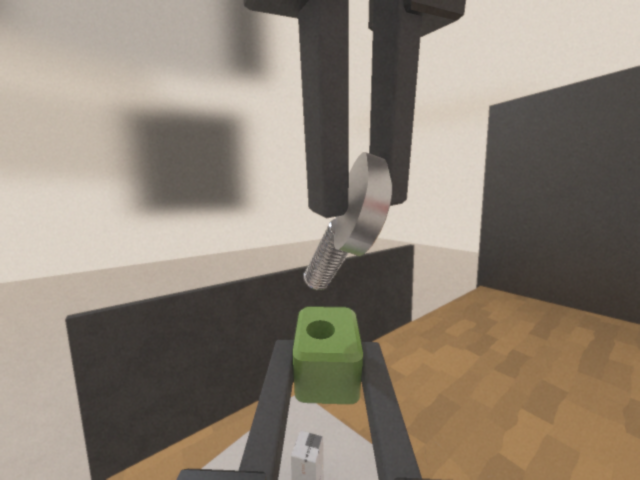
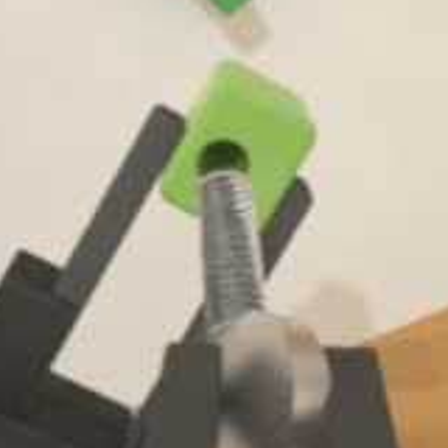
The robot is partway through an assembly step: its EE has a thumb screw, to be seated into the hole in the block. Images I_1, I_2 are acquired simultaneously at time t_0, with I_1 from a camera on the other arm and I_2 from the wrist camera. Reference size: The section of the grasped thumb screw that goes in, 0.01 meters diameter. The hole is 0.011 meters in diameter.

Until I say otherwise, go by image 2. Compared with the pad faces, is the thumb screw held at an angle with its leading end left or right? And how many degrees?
8° left

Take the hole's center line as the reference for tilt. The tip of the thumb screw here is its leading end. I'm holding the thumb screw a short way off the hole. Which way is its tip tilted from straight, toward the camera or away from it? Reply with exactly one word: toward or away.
toward

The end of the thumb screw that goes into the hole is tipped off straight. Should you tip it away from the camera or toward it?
away

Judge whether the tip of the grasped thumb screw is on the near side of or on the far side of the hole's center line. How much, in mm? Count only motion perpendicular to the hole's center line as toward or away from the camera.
4 mm to the near side

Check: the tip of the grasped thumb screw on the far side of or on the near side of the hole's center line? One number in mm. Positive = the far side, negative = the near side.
-4

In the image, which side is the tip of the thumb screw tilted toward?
Left
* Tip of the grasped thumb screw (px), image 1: (316, 279)
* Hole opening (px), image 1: (320, 329)
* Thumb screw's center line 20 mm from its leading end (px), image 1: (336, 243)
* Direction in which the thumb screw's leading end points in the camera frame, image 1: [-0.31, 0.68, 0.66]
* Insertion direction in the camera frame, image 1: [0.00, 0.96, 0.29]
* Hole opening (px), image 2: (223, 164)
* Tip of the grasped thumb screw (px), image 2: (223, 186)
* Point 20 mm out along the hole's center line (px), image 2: (223, 207)
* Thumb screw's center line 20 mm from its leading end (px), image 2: (235, 294)
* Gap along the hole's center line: 19 mm
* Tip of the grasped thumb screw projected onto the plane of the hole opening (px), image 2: (223, 147)
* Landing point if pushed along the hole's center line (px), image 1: (316, 323)

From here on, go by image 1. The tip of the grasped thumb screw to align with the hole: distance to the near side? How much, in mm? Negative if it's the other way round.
3

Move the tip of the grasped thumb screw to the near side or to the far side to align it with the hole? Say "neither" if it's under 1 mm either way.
Near side
